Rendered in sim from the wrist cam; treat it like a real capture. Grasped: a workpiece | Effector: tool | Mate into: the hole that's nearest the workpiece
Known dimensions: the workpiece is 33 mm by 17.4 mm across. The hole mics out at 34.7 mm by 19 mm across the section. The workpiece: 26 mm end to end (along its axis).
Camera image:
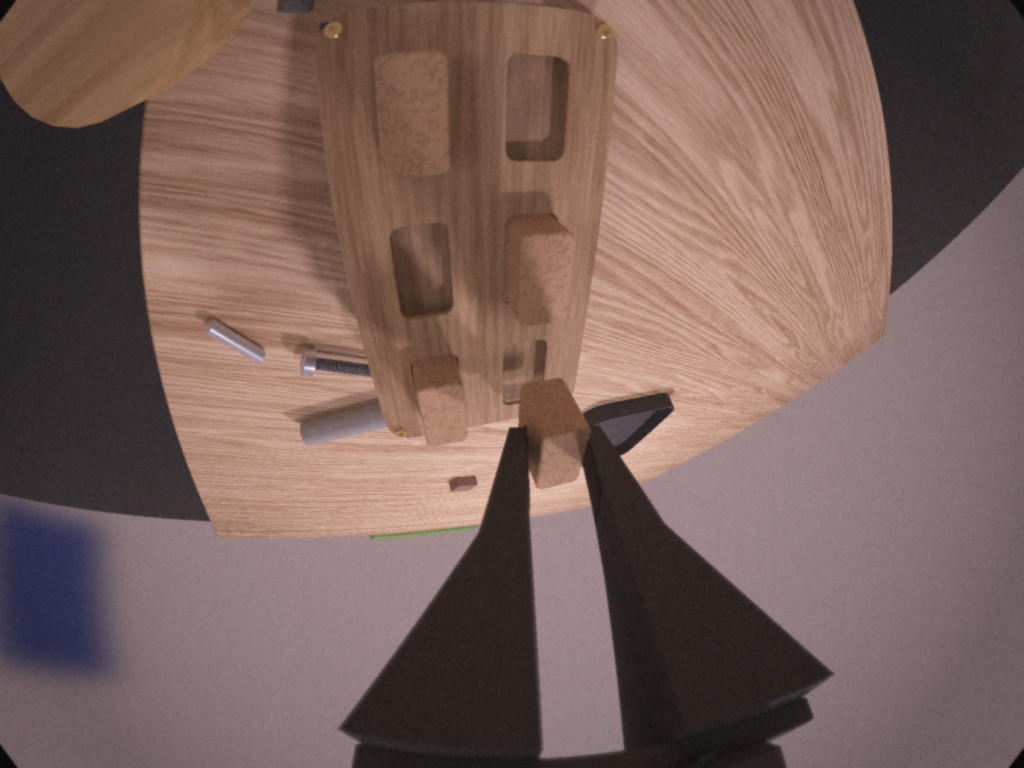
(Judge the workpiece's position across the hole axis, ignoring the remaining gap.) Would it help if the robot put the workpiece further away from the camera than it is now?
No
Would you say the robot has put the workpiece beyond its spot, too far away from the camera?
Yes
